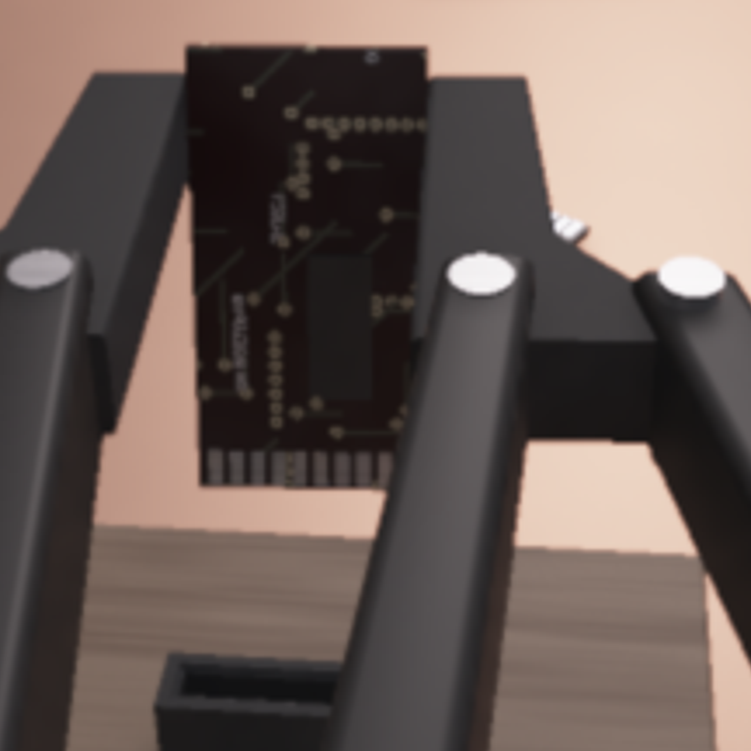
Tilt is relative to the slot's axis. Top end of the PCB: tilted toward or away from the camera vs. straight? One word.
away
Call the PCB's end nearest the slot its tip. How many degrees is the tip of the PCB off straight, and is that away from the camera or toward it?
13.2°, toward the camera
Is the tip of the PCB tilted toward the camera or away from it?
toward
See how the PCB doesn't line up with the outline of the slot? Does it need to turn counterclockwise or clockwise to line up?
clockwise
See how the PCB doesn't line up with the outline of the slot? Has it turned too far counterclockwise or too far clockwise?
counterclockwise
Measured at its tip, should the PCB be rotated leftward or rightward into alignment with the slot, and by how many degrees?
Rightward, 2.0°
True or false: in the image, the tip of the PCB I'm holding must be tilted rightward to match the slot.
True
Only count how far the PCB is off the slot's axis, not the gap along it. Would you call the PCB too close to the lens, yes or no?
No
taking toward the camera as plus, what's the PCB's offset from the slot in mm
-10.6 mm
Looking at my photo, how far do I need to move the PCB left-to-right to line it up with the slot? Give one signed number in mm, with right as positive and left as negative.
-2.2 mm
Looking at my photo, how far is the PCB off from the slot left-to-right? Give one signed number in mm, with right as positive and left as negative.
+2.2 mm
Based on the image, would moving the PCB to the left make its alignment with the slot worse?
No
